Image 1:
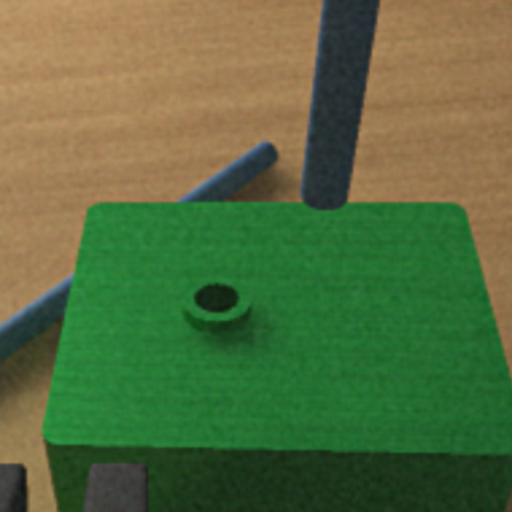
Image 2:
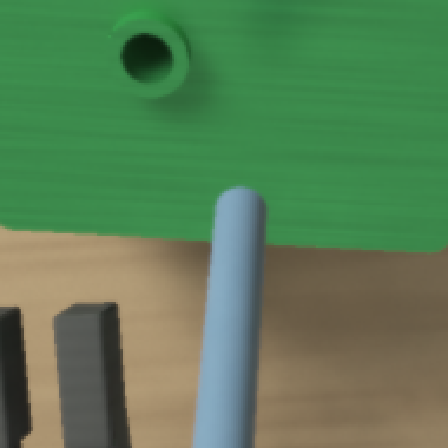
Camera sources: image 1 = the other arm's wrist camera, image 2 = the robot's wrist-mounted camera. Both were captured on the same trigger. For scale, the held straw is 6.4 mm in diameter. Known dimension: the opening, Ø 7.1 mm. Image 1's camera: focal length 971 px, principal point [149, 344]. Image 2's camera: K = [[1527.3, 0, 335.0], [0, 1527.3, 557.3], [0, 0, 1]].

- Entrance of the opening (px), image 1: [216, 298]
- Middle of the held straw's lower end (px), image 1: [323, 195]
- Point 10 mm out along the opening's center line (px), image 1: [216, 247]
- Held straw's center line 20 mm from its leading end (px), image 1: [342, 60]
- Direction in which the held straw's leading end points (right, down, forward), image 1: [0.02, 0.68, 0.73]
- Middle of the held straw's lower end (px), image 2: [241, 210]
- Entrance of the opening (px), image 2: [147, 59]
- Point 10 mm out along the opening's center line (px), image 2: [137, 93]
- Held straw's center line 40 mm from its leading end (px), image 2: [225, 421]
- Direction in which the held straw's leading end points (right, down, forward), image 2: [0.00, -0.72, 0.70]
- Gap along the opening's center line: 24.7 mm
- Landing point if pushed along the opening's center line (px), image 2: [256, 117]
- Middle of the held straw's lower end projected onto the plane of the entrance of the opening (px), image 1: [312, 331]
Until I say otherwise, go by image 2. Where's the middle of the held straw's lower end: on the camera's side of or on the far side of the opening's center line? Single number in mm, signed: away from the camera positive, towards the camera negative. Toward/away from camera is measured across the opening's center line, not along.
+4.2
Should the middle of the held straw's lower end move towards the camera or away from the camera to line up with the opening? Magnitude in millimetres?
Towards, 4.2 mm
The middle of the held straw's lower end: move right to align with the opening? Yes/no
No
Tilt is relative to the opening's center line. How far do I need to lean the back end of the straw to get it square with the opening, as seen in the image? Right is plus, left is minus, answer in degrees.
-3°
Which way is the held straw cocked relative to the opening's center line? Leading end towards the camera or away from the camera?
Towards
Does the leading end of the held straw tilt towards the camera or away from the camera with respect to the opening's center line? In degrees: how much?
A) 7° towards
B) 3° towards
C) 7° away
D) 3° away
B
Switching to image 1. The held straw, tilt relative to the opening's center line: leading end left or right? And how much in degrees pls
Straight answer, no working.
Left, 2°
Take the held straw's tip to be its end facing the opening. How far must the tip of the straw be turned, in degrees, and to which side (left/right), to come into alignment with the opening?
2 degrees, right
